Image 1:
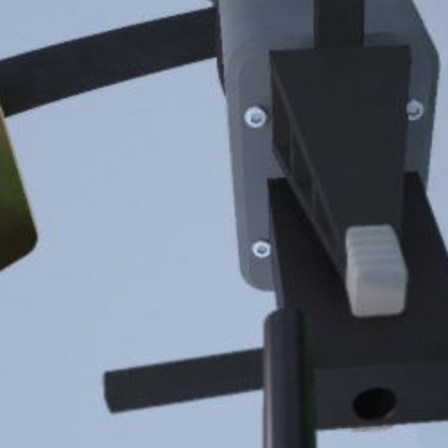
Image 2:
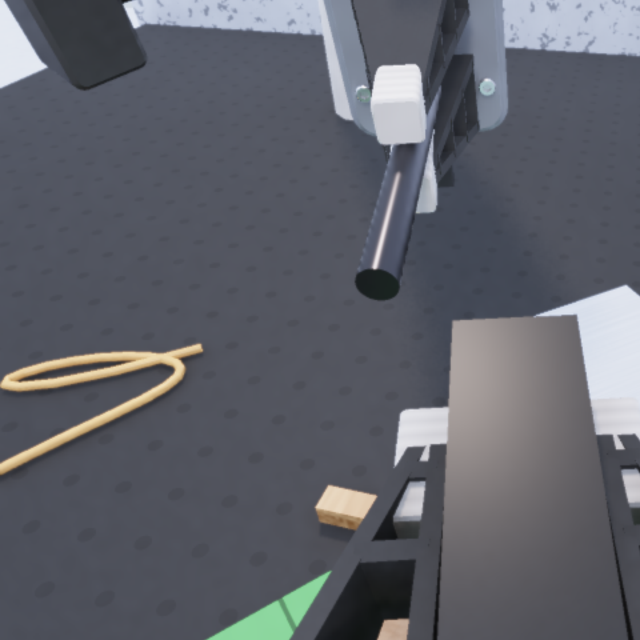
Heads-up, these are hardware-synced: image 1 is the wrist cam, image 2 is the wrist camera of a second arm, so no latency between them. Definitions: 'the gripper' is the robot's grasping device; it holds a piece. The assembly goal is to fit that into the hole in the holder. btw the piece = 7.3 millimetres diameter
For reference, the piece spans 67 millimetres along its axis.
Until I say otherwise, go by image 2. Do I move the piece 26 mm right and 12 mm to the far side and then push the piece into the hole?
Not yet. Swing the piece's back end 3° left and 5° to the far side, pivoting on its tip. Then make that move, and push it straight in.

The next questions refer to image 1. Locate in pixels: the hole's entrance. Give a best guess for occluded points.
(374, 404)

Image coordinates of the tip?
(287, 325)

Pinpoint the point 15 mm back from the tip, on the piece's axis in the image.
(289, 398)

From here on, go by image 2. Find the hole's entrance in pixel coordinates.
(528, 369)

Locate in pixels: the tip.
(377, 284)

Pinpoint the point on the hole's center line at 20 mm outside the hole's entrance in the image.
(523, 297)

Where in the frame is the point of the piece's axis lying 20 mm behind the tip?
(395, 211)

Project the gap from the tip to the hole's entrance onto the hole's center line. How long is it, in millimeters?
6 mm

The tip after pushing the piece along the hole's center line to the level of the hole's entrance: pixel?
(372, 310)

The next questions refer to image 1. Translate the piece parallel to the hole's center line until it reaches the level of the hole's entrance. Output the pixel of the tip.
(284, 299)
